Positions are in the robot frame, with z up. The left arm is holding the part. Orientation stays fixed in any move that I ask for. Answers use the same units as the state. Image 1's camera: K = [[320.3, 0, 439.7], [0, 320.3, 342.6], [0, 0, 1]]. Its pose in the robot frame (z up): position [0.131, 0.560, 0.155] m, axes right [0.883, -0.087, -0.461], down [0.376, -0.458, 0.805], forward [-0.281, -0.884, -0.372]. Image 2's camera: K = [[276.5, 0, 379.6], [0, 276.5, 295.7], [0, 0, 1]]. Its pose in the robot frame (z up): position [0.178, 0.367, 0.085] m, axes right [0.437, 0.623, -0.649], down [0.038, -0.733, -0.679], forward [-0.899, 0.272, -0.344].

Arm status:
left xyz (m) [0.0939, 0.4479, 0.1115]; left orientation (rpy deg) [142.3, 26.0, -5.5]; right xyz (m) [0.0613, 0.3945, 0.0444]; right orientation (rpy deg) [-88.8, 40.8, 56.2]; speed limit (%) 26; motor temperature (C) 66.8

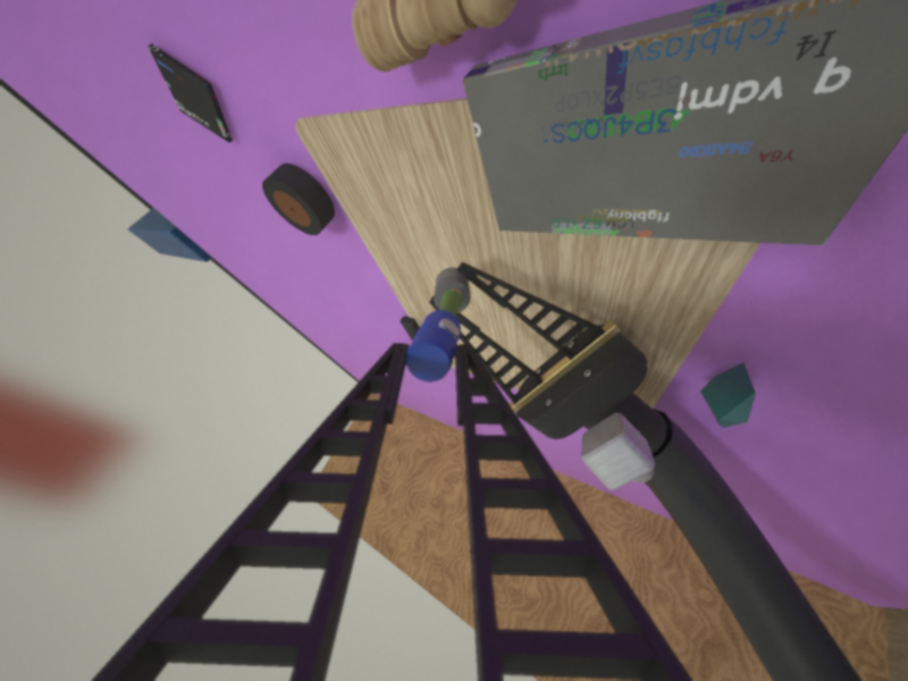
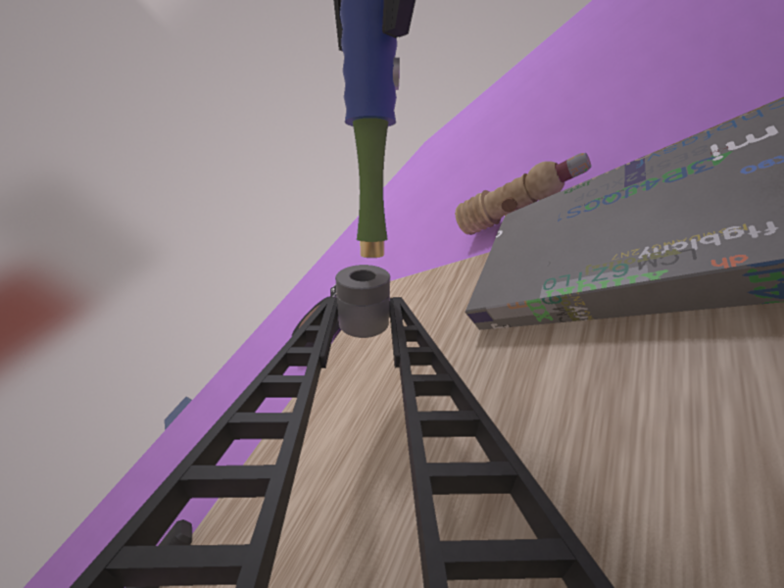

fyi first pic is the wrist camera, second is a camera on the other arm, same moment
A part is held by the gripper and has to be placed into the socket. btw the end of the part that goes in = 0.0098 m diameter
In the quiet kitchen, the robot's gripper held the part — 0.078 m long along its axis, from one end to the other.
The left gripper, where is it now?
[0.0939, 0.4479, 0.1115]

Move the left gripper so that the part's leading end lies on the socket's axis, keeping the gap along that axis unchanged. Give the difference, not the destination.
[0.0000, -0.0036, 0.0024]
